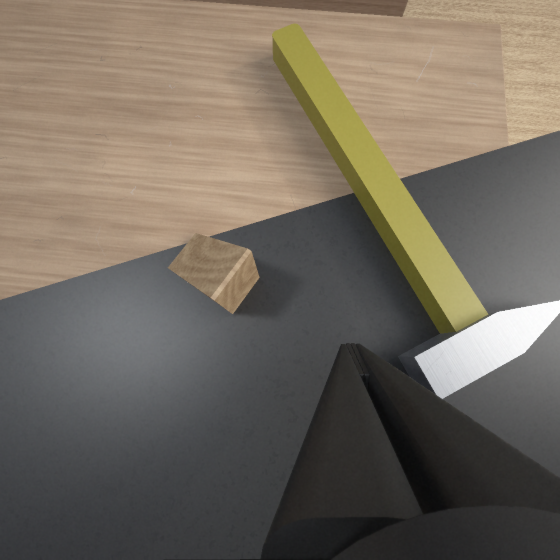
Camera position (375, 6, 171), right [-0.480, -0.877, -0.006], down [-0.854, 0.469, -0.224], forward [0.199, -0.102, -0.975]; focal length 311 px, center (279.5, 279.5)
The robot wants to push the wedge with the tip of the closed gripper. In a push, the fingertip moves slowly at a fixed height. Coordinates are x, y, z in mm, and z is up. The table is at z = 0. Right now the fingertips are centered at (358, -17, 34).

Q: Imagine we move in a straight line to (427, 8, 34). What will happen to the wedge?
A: It slides, and turns counterclockwise by about 25° (seen from above).

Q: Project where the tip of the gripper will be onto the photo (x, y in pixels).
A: (223, 251)

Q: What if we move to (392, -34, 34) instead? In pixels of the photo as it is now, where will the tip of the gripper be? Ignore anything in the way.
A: (340, 274)
